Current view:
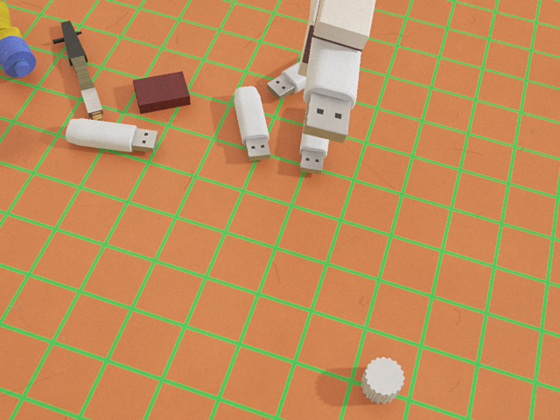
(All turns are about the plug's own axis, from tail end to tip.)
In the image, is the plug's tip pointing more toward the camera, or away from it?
Toward
